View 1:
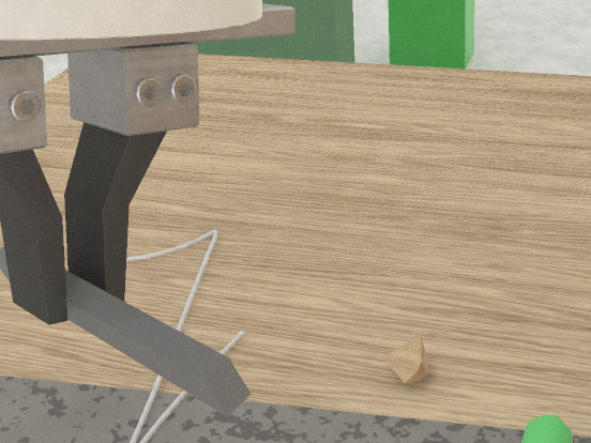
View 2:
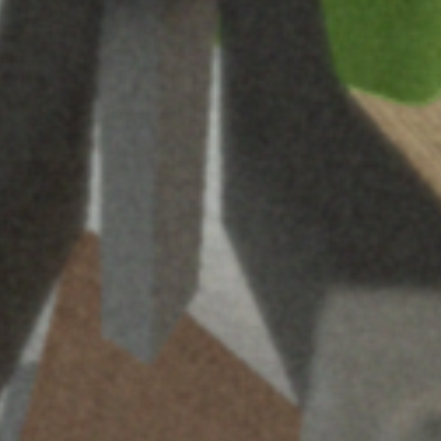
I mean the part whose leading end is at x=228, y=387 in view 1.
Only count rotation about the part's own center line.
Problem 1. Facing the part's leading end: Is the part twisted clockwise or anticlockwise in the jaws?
anticlockwise

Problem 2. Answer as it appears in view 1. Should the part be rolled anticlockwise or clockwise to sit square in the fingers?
clockwise

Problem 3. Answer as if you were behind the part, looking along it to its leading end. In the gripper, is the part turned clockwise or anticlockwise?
clockwise
